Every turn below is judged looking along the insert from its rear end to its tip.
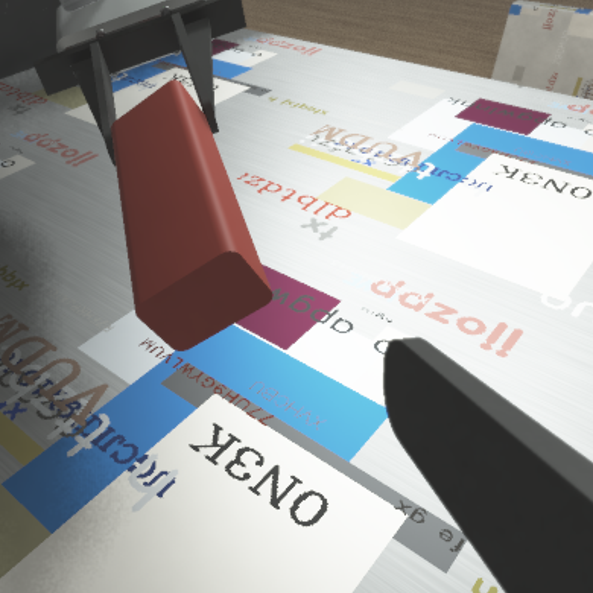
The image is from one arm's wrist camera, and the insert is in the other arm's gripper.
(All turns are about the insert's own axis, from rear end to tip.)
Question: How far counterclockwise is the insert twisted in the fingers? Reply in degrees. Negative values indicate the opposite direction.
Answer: -19
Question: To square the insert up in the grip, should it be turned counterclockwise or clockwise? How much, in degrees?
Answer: Counterclockwise, 19 deg
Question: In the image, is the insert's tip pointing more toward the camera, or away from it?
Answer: Toward
